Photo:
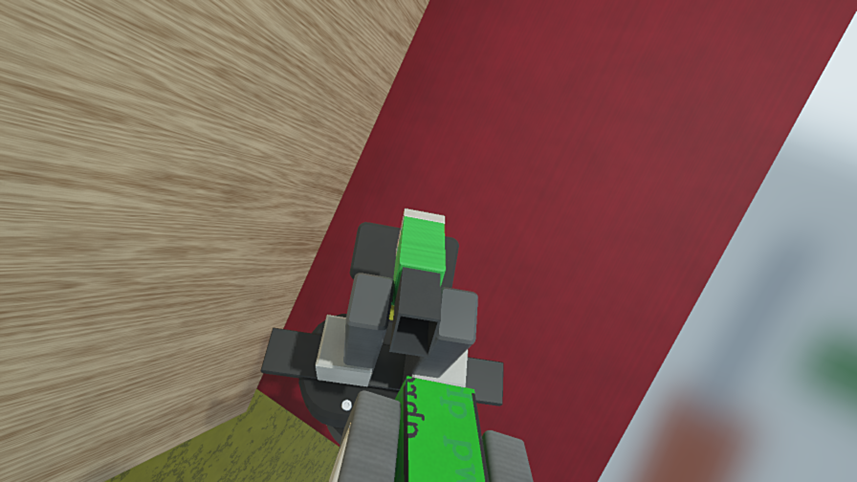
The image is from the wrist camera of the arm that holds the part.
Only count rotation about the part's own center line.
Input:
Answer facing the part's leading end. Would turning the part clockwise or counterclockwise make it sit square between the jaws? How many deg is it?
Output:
Clockwise, 1 deg

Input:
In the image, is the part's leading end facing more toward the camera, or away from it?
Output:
Away
